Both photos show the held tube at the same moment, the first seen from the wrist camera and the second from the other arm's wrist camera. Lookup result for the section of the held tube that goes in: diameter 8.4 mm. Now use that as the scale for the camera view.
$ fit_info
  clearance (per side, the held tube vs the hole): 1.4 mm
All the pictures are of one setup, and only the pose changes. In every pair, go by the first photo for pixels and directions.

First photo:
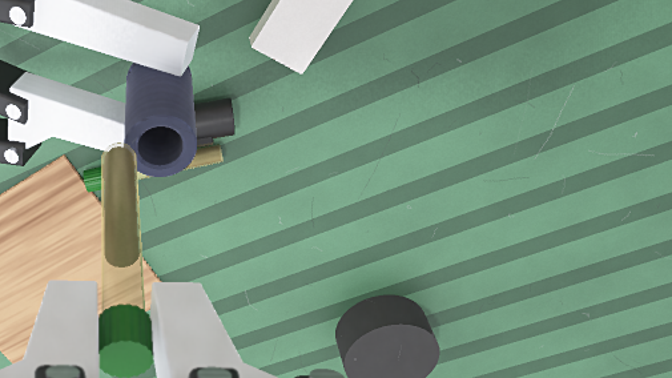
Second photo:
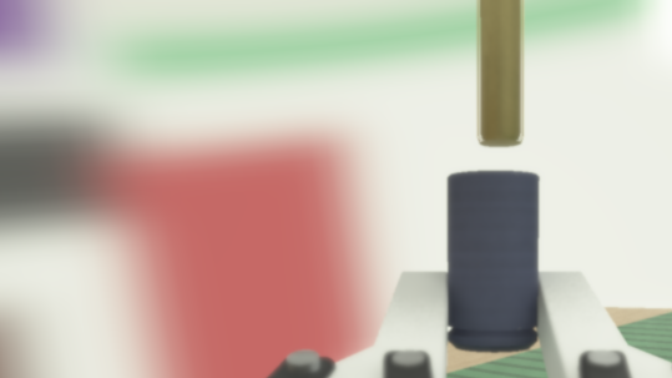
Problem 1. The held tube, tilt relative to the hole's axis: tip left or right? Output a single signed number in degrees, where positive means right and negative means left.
-2.5

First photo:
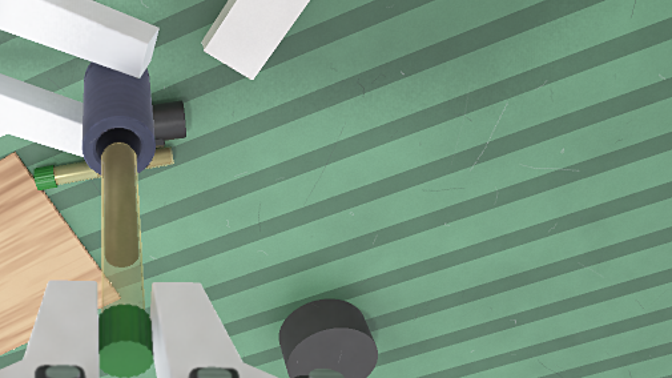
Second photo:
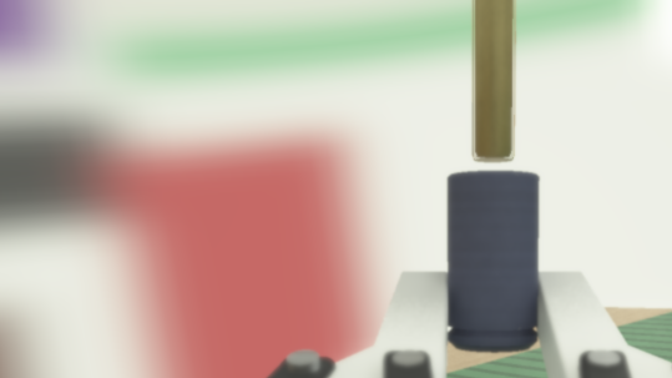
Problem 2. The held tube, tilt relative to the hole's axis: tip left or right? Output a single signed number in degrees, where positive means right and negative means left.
0.0

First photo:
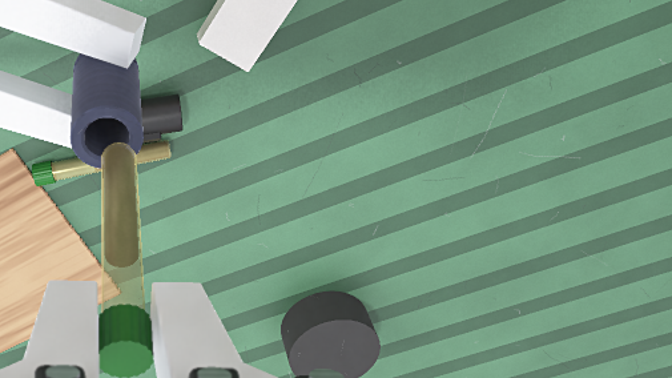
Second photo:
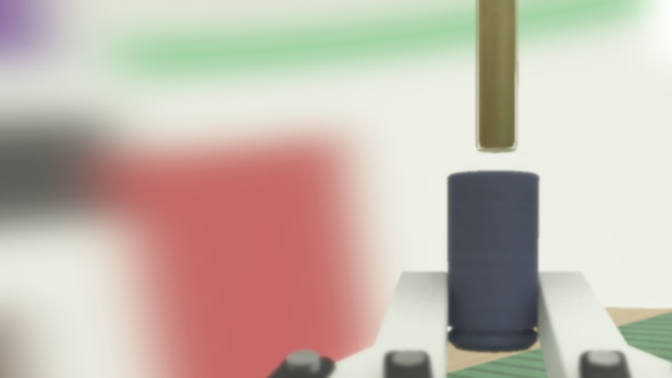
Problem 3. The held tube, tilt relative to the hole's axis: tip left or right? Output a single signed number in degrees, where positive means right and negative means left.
0.0

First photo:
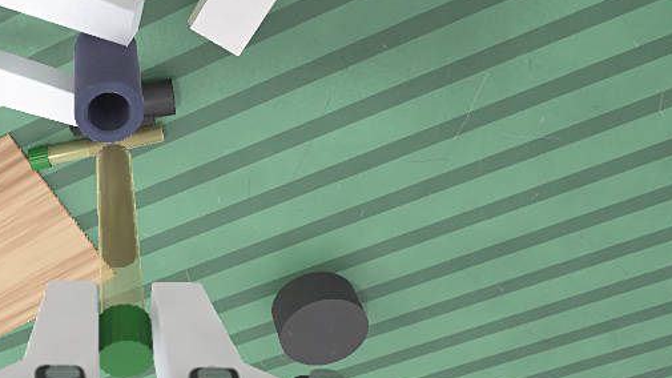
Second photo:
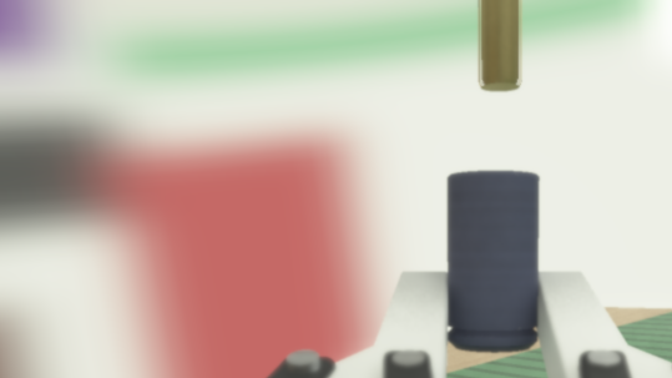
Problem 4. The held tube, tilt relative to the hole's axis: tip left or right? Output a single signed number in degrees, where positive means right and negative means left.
0.0

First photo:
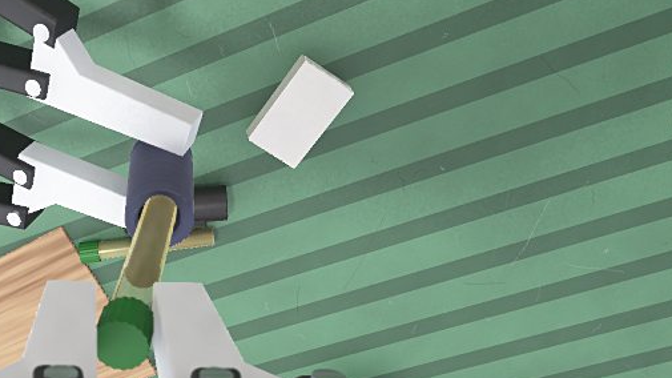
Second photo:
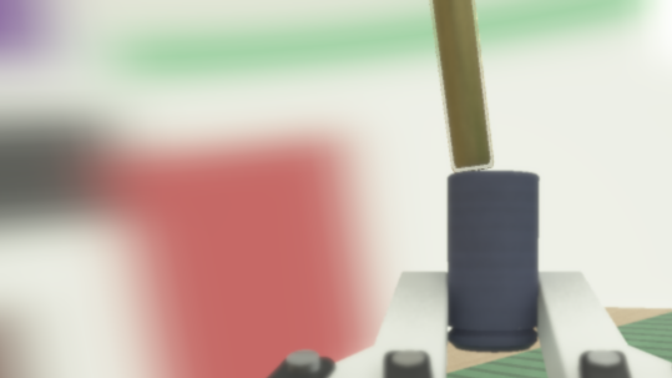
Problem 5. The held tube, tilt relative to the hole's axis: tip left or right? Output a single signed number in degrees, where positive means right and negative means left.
5.9
